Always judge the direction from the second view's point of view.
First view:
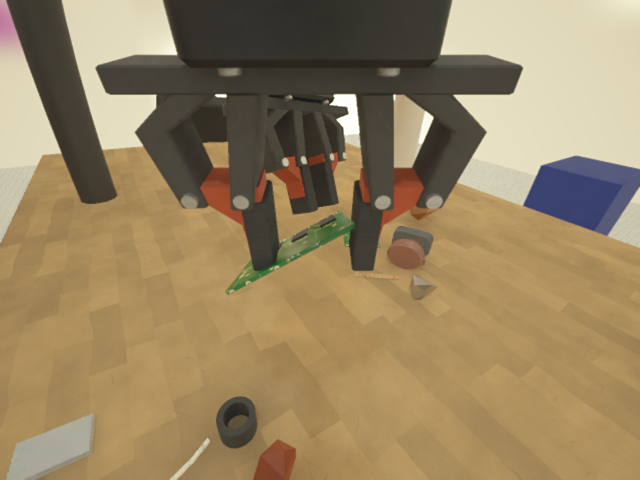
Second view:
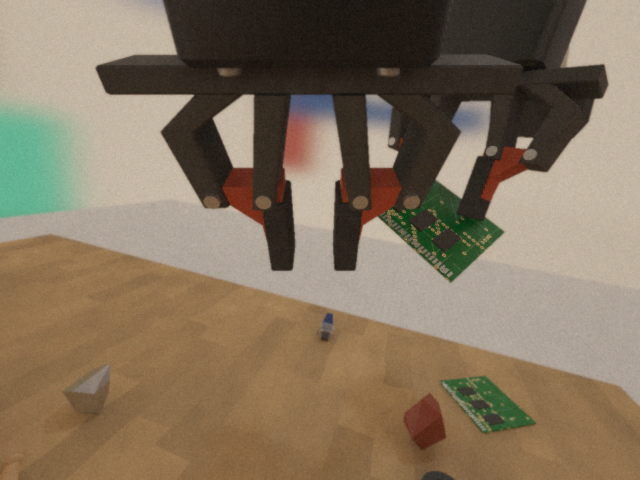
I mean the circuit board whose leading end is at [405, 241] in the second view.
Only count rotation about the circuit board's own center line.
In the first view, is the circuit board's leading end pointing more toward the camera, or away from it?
Away
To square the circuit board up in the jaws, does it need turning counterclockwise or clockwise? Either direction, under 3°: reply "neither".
Counterclockwise
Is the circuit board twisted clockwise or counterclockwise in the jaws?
Clockwise
